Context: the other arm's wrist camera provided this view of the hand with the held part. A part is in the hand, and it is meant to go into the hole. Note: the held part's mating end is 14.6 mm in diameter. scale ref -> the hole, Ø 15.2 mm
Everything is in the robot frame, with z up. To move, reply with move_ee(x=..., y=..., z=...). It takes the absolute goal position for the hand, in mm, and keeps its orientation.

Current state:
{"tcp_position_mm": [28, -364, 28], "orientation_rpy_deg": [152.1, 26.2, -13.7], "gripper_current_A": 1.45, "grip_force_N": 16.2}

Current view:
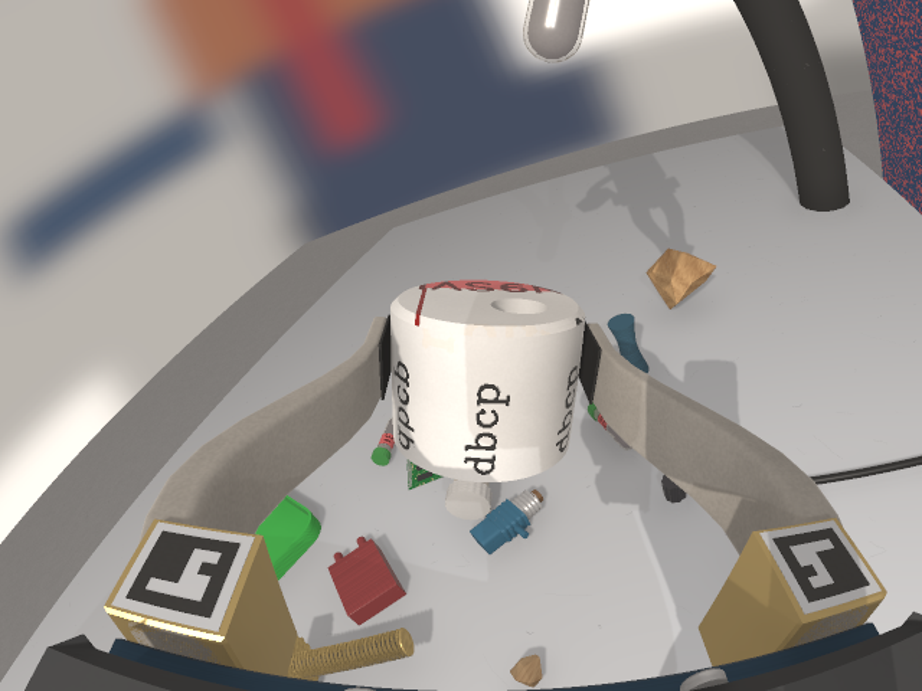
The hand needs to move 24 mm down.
move_ee(x=28, y=-364, z=4)
